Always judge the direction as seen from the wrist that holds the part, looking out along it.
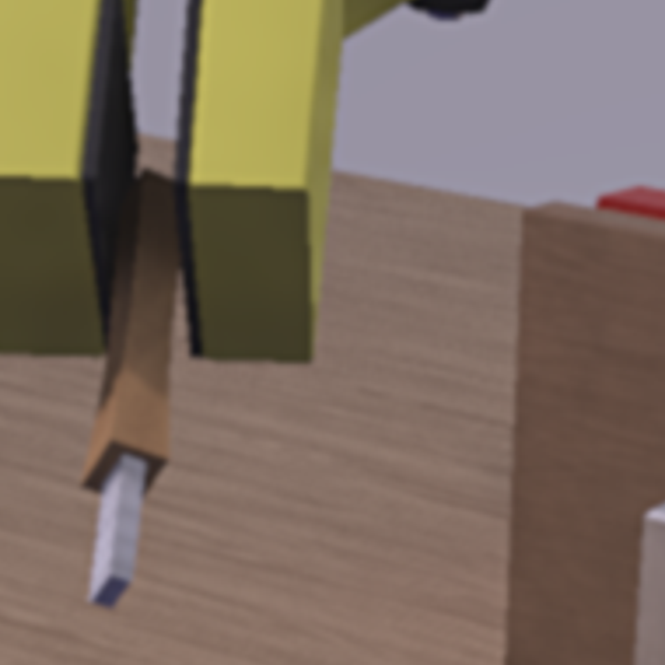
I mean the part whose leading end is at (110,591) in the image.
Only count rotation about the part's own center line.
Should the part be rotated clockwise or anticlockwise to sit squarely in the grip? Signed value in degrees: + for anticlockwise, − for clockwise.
-27
